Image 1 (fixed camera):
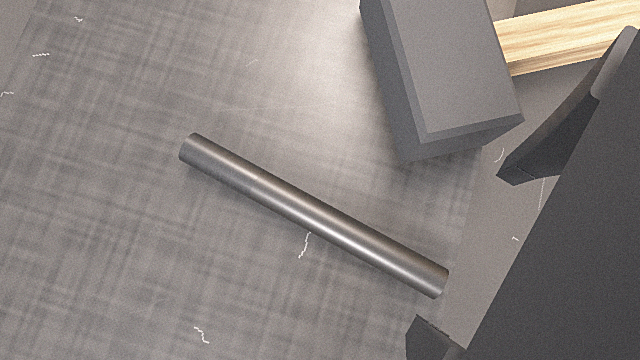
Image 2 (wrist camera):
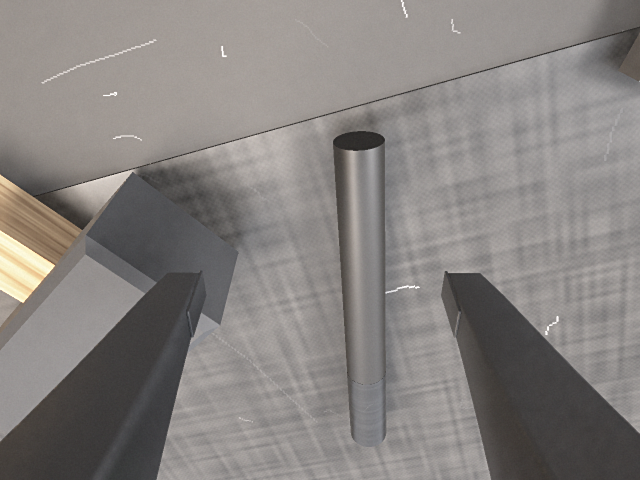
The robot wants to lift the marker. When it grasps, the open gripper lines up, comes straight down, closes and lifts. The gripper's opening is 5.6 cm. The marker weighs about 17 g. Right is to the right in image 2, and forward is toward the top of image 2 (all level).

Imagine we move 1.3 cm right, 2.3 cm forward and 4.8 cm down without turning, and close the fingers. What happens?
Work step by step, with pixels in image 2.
Open fingertips: (273, 118) and (466, 117)
Their height above the table: 1.3 cm
Way in: clear.
Between the pads: nothing. They close 0.5 cm to the side of it.
Answer: The fingers miss it, and close on air.
